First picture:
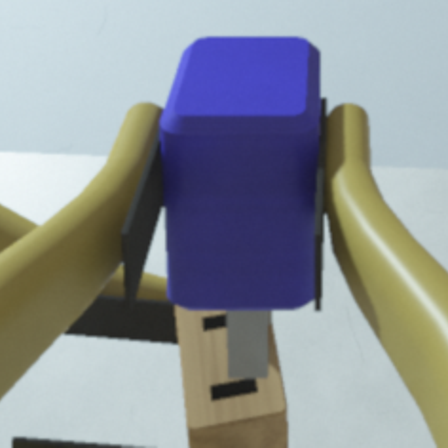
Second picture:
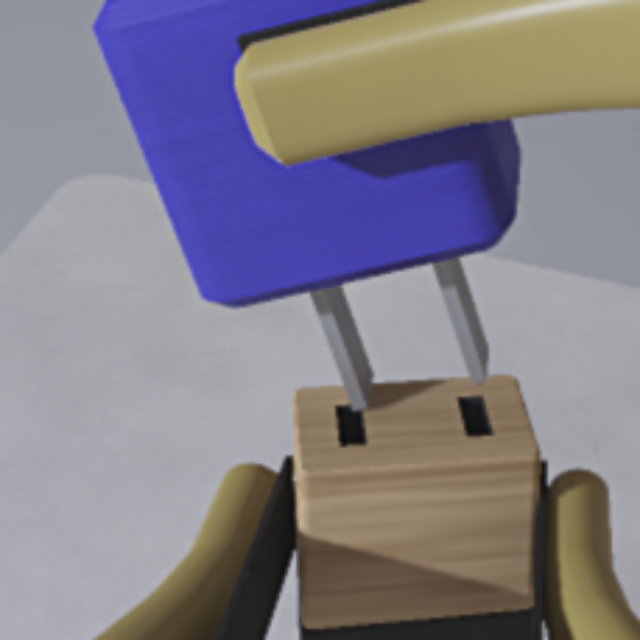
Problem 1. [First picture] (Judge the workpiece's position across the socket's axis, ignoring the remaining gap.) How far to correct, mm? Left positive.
3.7 mm
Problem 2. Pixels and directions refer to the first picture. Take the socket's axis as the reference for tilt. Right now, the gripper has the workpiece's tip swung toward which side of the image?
Left
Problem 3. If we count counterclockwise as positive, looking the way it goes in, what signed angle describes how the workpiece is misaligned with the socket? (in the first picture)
-12°
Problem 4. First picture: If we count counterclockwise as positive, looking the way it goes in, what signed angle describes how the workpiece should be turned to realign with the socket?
12°
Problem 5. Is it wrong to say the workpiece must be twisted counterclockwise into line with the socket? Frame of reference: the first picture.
No
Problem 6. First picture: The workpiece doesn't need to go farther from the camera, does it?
Yes, it does.
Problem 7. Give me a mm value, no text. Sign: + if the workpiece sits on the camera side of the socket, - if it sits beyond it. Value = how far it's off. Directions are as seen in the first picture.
1.1
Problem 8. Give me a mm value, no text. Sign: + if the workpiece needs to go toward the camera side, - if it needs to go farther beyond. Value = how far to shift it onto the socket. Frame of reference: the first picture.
-1.1
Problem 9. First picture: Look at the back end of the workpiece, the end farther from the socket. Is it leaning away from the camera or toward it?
Away
